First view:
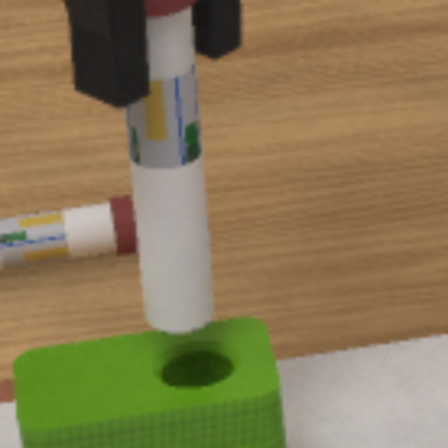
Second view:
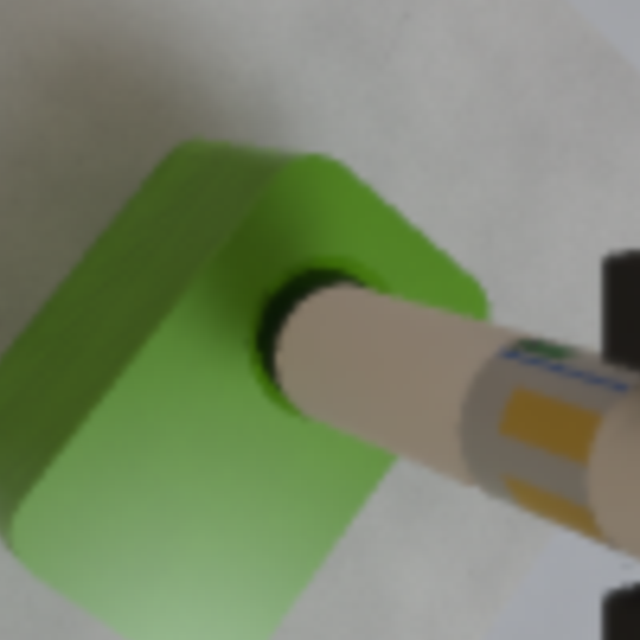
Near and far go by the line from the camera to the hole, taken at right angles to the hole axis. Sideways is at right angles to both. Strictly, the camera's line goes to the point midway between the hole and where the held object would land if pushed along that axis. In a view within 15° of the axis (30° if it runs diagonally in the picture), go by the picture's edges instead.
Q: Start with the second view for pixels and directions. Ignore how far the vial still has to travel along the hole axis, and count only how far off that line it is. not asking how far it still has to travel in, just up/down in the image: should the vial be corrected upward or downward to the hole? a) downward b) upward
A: b

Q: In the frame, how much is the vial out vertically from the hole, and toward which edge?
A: 1.4 mm, toward the bottom edge

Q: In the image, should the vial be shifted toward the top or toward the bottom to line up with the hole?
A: Toward the top

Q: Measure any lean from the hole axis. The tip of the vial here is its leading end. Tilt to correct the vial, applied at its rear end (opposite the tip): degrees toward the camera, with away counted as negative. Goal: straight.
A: 4°

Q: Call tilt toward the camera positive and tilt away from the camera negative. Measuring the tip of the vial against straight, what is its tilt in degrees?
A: +4°

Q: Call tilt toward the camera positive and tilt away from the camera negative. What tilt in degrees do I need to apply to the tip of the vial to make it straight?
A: -4°

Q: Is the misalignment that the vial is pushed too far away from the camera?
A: No
